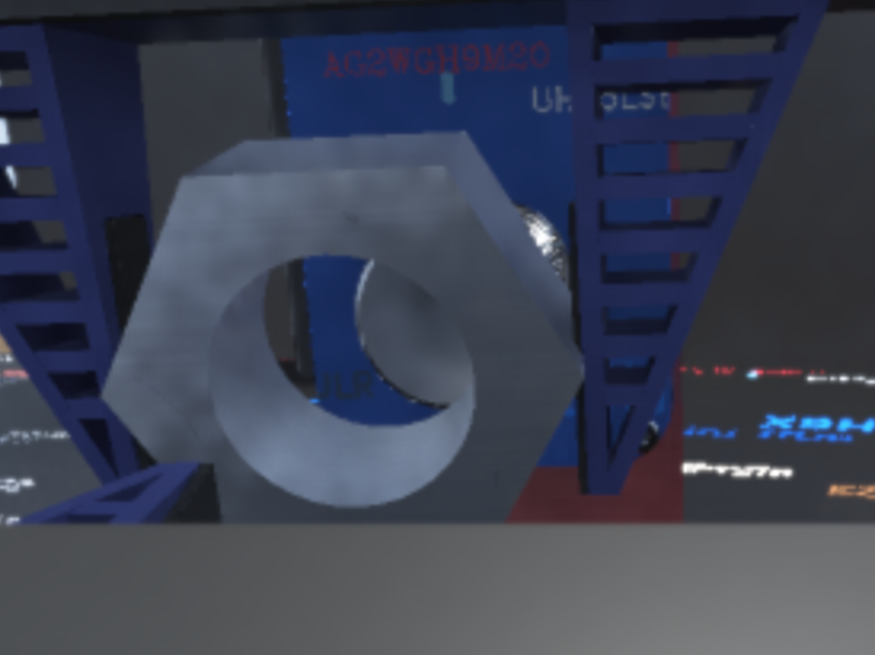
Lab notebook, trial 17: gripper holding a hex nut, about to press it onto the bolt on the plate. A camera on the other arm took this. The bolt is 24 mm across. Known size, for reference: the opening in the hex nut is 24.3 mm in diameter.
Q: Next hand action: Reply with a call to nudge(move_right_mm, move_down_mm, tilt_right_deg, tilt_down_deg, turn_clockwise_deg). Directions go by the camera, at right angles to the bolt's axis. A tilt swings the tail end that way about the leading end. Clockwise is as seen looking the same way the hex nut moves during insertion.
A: nudge(4.5, 2.0, -3, -9, 0)
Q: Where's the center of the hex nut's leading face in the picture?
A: [377, 321]
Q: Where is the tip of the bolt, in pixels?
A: [447, 317]
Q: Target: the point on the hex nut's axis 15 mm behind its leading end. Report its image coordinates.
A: [352, 367]
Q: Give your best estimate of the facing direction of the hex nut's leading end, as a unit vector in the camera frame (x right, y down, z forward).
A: [0.00, -0.42, 0.91]
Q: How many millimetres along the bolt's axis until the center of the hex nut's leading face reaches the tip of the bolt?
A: Unclear when looking along the axis: probably 5 to 20 mm. A side view would help.
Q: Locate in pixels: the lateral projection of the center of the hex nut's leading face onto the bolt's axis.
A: [419, 340]
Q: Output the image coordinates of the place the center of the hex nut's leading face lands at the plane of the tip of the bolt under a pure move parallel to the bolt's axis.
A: [410, 300]
